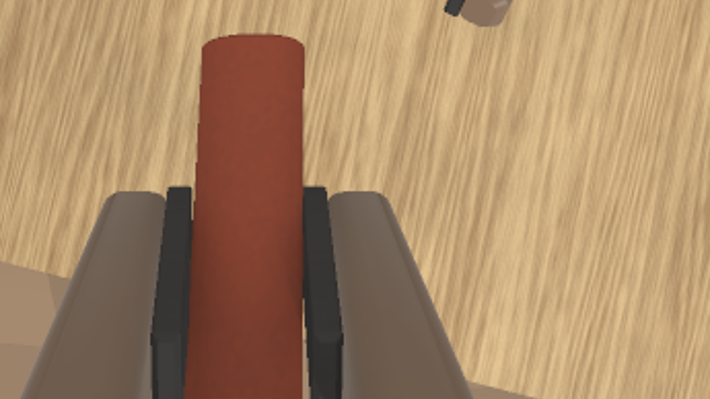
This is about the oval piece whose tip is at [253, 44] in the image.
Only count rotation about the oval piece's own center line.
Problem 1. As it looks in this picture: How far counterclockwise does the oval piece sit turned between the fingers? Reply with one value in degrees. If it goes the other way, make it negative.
9
